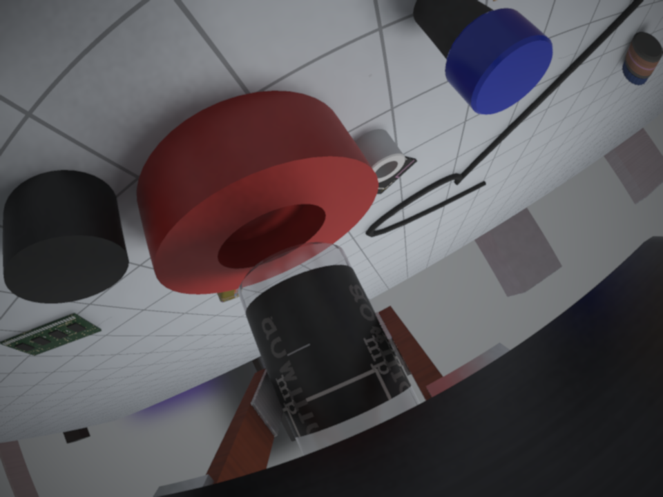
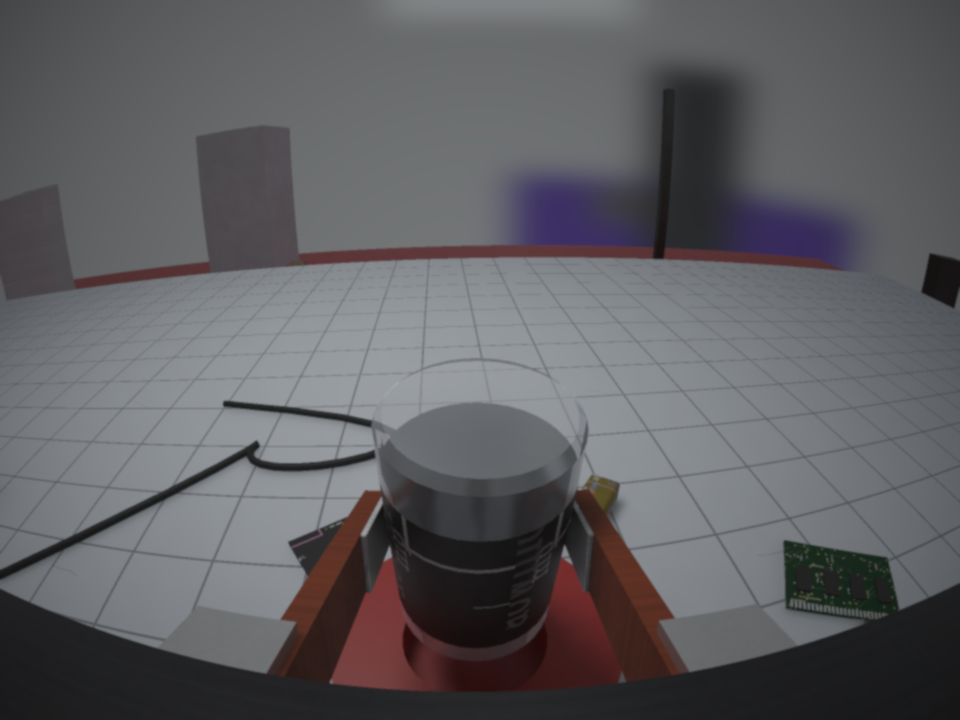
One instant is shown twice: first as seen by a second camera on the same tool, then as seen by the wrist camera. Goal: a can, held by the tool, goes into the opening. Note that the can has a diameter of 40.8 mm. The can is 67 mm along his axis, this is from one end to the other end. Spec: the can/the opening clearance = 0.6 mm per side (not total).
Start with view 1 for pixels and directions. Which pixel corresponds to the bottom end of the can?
(290, 271)
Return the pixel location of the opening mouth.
(273, 239)
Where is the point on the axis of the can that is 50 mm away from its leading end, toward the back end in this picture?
(348, 401)
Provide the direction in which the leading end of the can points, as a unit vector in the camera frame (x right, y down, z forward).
[-0.41, -0.83, 0.39]
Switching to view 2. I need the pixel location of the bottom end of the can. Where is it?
(474, 599)
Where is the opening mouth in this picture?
(474, 636)
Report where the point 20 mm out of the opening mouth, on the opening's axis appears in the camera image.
(474, 596)
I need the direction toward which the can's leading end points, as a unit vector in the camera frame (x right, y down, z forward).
[-0.02, 0.86, 0.52]
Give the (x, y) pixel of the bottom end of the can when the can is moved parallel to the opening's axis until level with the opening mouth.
(474, 622)
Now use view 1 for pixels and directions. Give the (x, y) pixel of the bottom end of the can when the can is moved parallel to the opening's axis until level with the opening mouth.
(277, 243)
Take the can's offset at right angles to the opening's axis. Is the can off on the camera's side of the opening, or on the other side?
the other side
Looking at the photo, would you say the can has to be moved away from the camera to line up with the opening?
No
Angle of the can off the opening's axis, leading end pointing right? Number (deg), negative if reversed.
2
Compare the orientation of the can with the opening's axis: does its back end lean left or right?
left
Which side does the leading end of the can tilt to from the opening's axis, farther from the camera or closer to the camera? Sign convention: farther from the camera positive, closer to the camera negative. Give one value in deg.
6
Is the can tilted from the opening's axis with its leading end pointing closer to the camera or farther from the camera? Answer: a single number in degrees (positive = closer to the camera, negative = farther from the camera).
-6
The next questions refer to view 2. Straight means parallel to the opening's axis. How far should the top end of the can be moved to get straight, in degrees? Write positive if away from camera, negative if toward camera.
+6°
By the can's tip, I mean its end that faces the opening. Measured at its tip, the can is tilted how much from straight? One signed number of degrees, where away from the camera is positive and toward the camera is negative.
+6°
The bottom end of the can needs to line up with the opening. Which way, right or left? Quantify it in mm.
0 mm
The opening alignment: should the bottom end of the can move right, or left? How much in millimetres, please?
0 mm
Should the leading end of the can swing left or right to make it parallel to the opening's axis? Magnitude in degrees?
right, 1°
